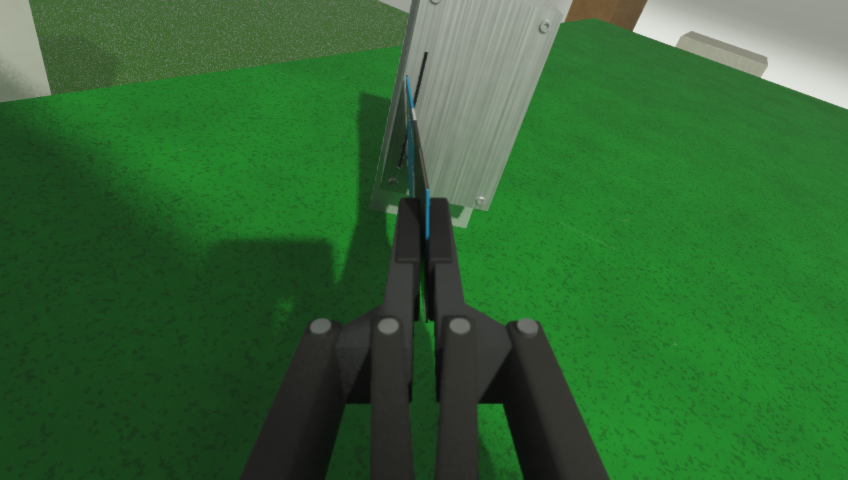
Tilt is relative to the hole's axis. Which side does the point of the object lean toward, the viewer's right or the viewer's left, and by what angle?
The viewer's left, 5°

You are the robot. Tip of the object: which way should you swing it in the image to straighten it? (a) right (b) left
a

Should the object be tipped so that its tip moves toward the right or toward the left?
Its tip should move toward the right.

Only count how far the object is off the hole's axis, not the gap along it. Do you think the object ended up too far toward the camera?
No

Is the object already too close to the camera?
No

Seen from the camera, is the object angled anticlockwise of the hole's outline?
Yes

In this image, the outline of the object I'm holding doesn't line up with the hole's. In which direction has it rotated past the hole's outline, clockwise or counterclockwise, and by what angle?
Counterclockwise, 14°.

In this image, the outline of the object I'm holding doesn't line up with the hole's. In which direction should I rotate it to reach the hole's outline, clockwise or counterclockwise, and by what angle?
Clockwise, 14°.

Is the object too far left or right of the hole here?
left

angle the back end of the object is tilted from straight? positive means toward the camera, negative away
-2°

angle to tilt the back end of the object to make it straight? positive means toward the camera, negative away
+2°

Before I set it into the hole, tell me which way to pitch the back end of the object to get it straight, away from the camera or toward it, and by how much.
Toward the camera by 2°
